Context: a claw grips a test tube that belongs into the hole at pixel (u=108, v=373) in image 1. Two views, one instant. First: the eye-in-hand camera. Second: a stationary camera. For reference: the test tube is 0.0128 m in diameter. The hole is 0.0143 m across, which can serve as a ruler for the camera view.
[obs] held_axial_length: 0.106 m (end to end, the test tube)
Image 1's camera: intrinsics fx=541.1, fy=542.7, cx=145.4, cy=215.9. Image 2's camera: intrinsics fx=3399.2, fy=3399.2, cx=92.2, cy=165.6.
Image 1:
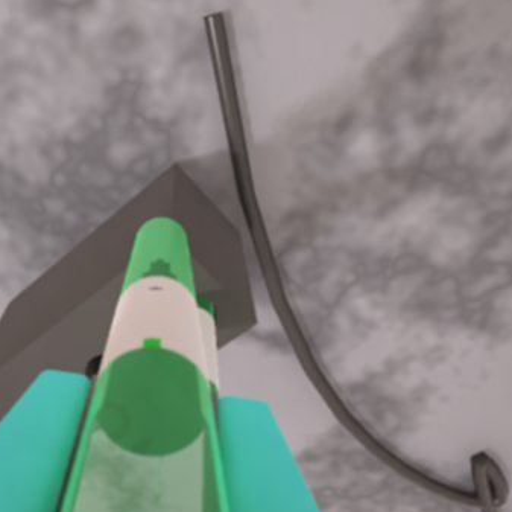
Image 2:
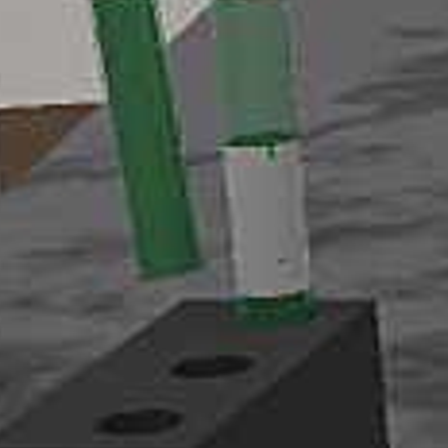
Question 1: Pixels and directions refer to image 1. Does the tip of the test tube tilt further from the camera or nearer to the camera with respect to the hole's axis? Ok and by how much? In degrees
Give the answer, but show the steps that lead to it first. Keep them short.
Tip at (161, 241)
50 mm back along its center line: (157, 309)
If it were straight, that would be at (148, 375)
The difference has a component of 60.9 px nearer to the camera
At about 4.89 px/mm, that's 60.9 / 4.89 = 12.5 mm
Its rear end leans asin(12.5 / 50) = 14° that way, so its tip points further from the camera
Answer: further, 14°

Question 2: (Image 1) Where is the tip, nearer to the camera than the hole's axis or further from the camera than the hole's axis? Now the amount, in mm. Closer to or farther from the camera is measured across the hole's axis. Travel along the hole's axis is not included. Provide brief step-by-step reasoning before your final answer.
Image 1: tip at (161, 241), hole at (108, 373)
Image 2: tip at (171, 277), hole at (211, 367)
Let g be the gap along the axis, d the offset away from image 1's camera, and s the offset to the right in image 1
s ≈ 8.6 mm
In image 1 it looks -33.9 mm out along the axis: 0.66 g + 0.75 d - 0.03 s = -33.9
In image 2 it looks 16.9 mm out along the axis: 0.97 g - 0.24 d + 0.07 s = 16.9
Solving: g = 4.7 mm, d = -49.0 mm
Answer: nearer, 49.0 mm
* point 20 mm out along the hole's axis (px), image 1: (98, 424)
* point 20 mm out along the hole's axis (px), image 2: (200, 251)
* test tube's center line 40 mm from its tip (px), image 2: (133, 60)
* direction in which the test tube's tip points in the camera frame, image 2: [0.18, 0.98, -0.05]
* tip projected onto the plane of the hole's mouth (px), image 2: (174, 301)
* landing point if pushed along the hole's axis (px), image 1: (162, 233)
